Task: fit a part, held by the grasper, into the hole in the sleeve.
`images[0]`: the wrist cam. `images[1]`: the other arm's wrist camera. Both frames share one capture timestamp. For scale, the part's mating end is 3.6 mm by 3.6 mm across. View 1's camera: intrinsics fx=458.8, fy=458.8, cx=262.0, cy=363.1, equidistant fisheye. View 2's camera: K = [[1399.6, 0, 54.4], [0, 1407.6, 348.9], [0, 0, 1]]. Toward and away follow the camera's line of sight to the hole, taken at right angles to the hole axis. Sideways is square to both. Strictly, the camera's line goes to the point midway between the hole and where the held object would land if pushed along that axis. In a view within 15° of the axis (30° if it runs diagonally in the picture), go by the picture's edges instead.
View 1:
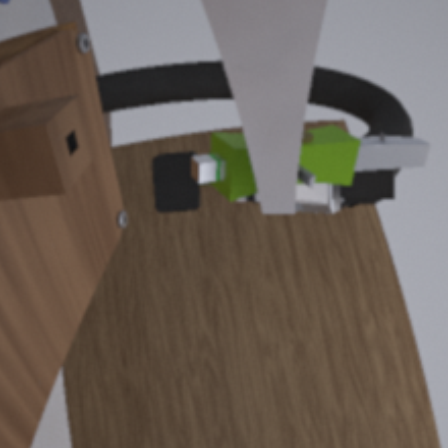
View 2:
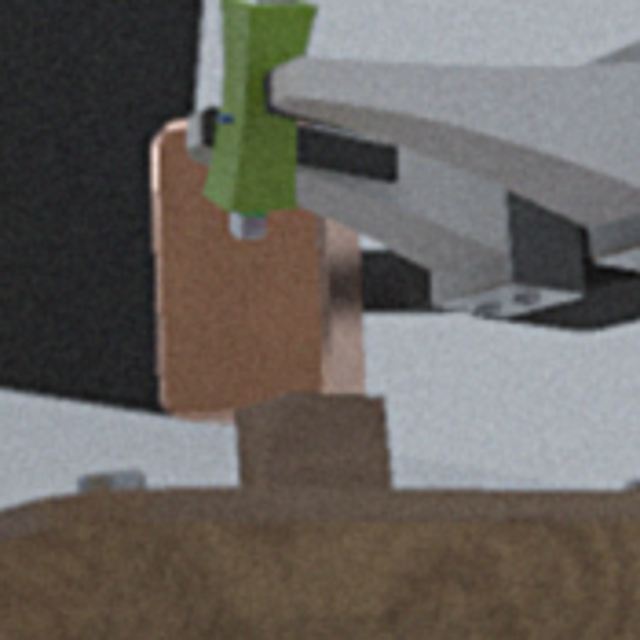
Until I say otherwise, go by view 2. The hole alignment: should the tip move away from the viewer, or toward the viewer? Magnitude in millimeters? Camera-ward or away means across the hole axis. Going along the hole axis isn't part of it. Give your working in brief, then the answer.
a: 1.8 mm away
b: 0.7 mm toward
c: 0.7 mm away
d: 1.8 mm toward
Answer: View 2: tip at [246, 234], hole at [308, 403]
View 1: tip at [195, 169], hole at [72, 142]
Let g be the gap along the axis, d the offset away from view 2's camera, and s the offset to the right in view 2
s ≈ -6.5 mm
In view 2 it looks 23.4 mm out along the axis: 0.99 g - 0.16 d = 23.4
In view 1 it looks 20.0 mm out along the axis: 0.89 g - 0.46 d + 0.07 s = 20.0
Solving: g = 23.9 mm, d = 1.8 mm
Final answer: d

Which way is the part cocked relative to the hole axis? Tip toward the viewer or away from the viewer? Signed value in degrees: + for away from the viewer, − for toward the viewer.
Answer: +34

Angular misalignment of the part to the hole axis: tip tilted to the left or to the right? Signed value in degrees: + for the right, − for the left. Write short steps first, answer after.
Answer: Tip at [246, 234]
20 mm back along its center line: [260, 88]
If it were straight, that would be at [237, 96]
The difference has a component of 24.5 px to the right
At about 7.47 px/mm, that's 24.5 / 7.47 = 3.3 mm
Its rear end leans asin(3.3 / 20) = 9° that way, so its tip points to the left
Final answer: -9

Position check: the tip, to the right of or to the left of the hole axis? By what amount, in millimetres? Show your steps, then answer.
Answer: Tip at [246, 234], hole at [308, 403]
Gap along the axis ≈ 24.0 mm
Pushed straight in, it lands at [258, 408]
Its miss has a component of 49.5 px to the left
Scale that way ≈ 7.66 px/mm
Offset = 49.5 / 7.66 = 6.5 mm
Final answer: 6.5 mm left
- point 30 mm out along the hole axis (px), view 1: [233, 133]
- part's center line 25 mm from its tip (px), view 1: [316, 156]
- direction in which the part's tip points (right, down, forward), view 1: [-0.86, 0.30, -0.41]
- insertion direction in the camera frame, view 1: [-1.00, -0.06, 0.06]
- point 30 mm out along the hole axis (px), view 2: [291, 184]
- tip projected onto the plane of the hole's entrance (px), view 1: [67, 176]
